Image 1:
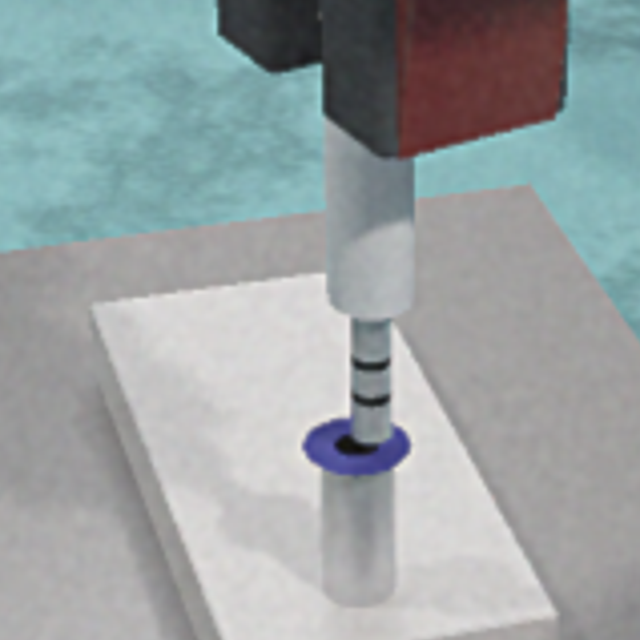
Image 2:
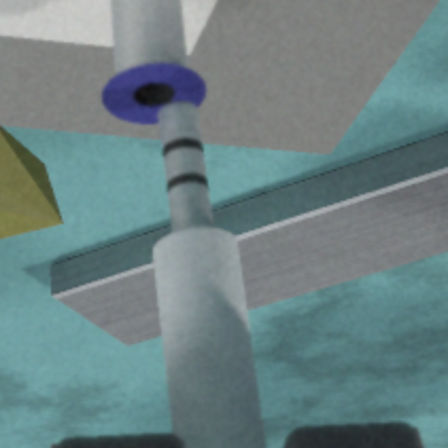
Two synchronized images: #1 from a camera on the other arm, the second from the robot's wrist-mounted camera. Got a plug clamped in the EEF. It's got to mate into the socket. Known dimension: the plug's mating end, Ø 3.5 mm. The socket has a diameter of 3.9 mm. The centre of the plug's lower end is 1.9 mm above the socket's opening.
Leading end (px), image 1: (372, 436)
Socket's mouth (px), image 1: (357, 445)
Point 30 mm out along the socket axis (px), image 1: (353, 130)
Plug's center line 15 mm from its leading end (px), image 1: (370, 286)
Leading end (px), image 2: (177, 108)
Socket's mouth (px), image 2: (153, 94)
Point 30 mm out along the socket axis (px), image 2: (181, 406)
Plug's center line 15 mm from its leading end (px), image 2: (196, 258)
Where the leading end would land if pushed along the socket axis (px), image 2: (175, 90)
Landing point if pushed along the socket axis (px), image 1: (372, 455)
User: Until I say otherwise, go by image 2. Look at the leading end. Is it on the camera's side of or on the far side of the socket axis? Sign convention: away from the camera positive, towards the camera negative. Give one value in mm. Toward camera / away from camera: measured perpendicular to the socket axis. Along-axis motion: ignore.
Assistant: -0.2
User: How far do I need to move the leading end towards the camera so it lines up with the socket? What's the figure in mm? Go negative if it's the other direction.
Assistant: -0.2
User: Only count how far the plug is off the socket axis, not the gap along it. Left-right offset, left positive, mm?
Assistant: -2.0 mm
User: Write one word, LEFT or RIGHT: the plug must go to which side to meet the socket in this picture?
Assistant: LEFT
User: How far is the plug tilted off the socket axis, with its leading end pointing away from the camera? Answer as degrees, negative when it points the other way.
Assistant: -1
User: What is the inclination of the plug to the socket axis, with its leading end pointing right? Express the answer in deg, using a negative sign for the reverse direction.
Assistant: -1
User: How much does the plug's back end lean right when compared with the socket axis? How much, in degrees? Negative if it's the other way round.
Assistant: +1
